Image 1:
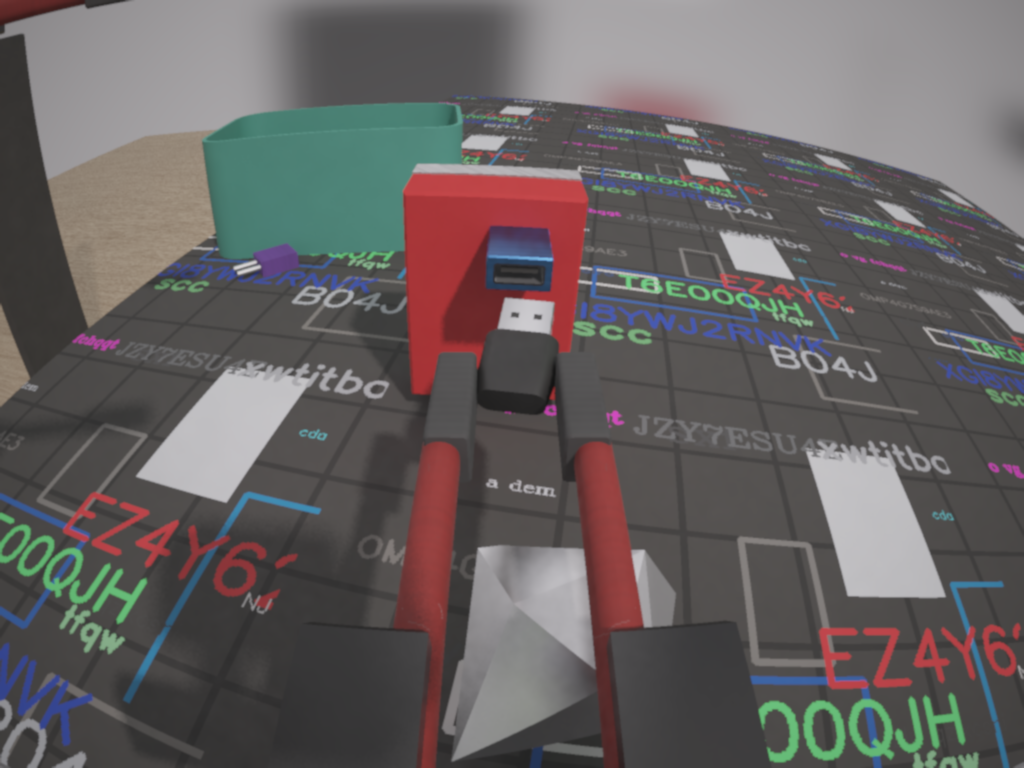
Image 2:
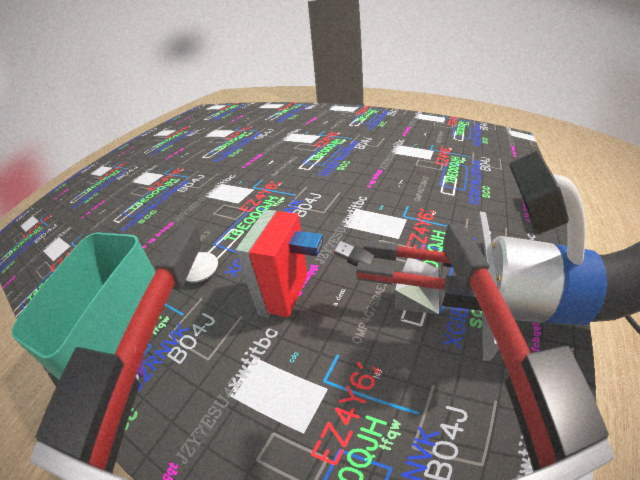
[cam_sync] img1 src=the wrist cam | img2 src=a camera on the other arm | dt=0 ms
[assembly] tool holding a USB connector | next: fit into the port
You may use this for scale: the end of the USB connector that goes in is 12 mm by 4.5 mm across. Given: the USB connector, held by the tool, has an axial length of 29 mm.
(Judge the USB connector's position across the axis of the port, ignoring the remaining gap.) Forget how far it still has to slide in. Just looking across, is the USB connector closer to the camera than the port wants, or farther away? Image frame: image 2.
farther away
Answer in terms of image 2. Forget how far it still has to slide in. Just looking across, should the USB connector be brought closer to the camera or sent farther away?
closer
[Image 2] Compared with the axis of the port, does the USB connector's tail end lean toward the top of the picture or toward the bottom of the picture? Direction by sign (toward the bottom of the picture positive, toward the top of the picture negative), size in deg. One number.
16
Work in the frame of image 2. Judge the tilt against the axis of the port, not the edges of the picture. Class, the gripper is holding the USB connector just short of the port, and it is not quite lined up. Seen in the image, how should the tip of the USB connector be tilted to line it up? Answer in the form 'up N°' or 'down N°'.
down 16°
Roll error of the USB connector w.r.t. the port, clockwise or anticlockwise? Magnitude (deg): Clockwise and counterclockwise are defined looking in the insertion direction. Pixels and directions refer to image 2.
anticlockwise, 3°
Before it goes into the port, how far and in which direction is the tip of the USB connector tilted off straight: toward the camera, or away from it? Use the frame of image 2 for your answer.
4° toward the camera
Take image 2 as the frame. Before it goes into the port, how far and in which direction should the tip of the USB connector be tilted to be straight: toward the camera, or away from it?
4° away from the camera
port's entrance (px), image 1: (519, 274)
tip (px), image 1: (529, 306)
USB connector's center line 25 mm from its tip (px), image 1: (514, 386)
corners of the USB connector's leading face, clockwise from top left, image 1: (504, 297), (554, 301), (554, 315), (505, 310)
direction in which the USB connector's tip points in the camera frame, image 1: [0.15, -0.77, 0.62]
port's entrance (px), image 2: (319, 245)
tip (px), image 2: (337, 247)
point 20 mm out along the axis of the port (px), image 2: (344, 248)
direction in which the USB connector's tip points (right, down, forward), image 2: [-0.89, -0.40, 0.20]
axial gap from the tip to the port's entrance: 13.4 mm
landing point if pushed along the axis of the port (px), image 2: (320, 245)
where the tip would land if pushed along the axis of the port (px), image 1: (528, 282)
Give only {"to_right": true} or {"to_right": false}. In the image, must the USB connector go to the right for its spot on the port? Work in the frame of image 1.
{"to_right": false}
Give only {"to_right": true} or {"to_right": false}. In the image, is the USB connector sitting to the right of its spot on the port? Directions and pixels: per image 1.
{"to_right": true}
